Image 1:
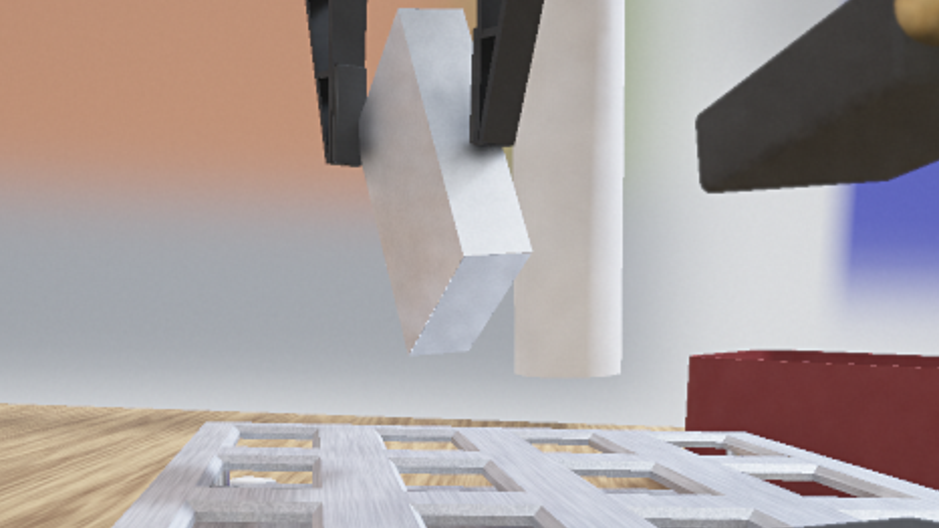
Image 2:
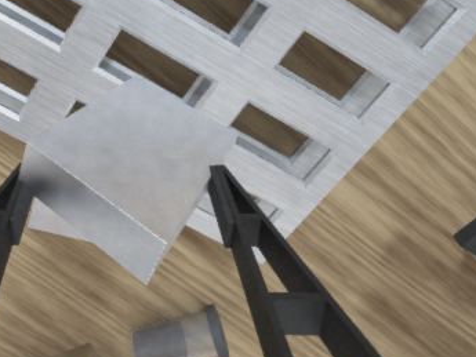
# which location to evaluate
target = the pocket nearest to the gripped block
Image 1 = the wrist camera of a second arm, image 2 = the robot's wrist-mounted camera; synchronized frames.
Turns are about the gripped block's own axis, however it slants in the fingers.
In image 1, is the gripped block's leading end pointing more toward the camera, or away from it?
toward

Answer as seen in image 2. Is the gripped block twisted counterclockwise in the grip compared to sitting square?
no
